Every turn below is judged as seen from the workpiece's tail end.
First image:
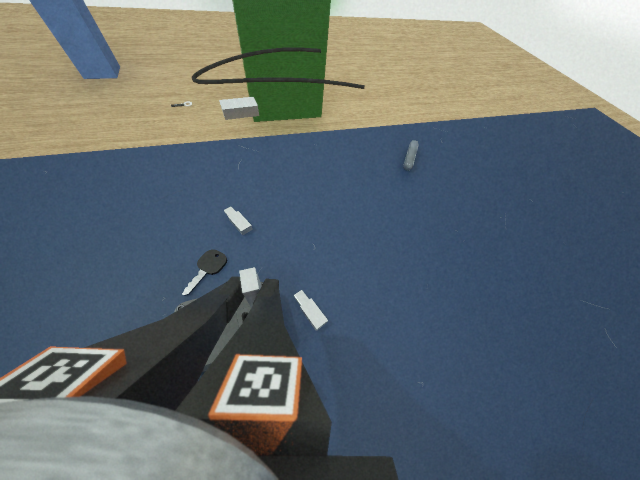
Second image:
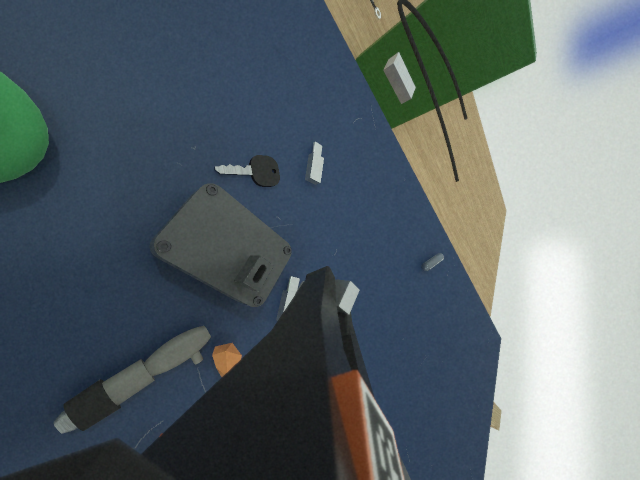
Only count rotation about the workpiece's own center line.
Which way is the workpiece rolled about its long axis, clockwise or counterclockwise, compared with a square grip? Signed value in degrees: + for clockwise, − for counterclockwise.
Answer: -19
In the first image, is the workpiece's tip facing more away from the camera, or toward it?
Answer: away
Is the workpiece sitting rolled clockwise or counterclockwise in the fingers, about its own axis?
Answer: counterclockwise
